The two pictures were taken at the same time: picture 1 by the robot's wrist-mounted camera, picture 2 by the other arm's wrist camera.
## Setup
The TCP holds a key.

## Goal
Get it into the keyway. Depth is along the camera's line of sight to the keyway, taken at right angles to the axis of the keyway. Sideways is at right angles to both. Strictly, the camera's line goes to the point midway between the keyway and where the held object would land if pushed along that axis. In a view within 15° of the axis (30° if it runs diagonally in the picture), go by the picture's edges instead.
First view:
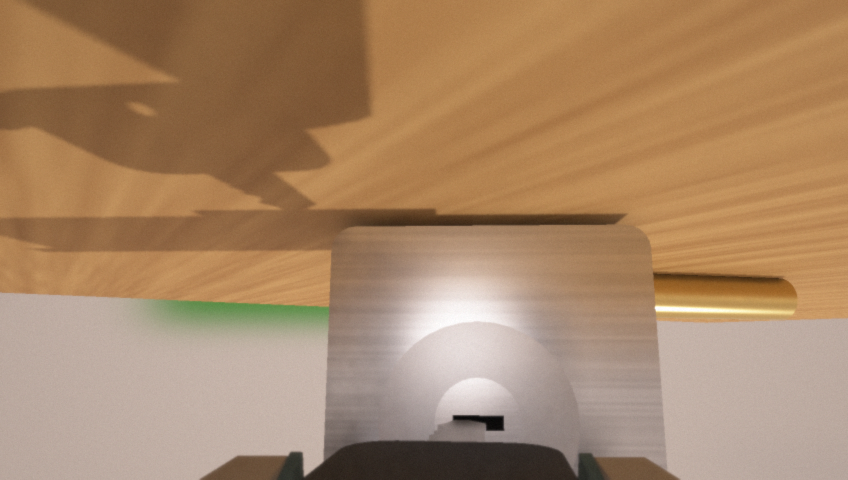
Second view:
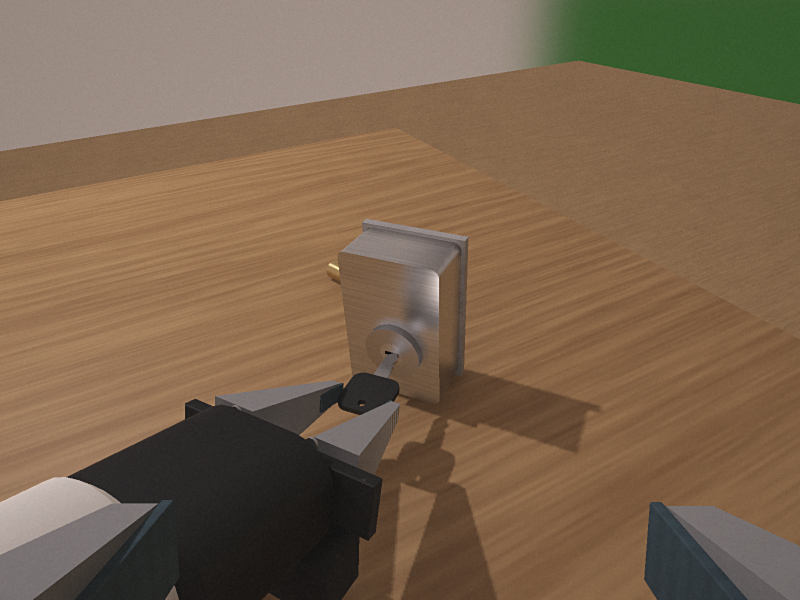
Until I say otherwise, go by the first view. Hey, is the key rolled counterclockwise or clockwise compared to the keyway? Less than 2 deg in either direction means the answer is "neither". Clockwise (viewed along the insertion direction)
neither

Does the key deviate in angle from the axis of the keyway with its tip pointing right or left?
Right

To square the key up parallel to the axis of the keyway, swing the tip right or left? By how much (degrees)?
Left, 3 deg

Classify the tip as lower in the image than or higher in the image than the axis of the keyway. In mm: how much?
Lower, 0.5 mm

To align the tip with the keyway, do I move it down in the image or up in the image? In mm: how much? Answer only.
Up, 0.5 mm

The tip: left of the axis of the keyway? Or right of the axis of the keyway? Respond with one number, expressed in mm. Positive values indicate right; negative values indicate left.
-2.6

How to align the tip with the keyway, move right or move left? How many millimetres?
Right, 2.6 mm

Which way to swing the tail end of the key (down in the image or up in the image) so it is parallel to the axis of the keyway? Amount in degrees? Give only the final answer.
Up, 1 deg
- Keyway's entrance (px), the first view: (478, 422)
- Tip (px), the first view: (461, 426)
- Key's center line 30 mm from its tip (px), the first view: (446, 475)
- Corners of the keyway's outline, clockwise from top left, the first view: (452, 414), (503, 415), (504, 431), (452, 430)
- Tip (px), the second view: (395, 354)
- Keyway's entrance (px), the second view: (391, 354)
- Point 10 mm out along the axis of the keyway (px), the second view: (382, 365)
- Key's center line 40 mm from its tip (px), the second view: (361, 405)
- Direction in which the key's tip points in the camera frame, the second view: [0.38, -0.51, 0.77]
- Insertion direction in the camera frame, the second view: [0.43, -0.52, 0.74]
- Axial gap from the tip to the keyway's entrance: 0.2 mm
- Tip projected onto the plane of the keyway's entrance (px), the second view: (396, 354)
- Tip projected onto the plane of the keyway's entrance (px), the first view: (461, 426)

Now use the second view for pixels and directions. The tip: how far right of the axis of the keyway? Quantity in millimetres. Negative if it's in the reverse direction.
+2.0
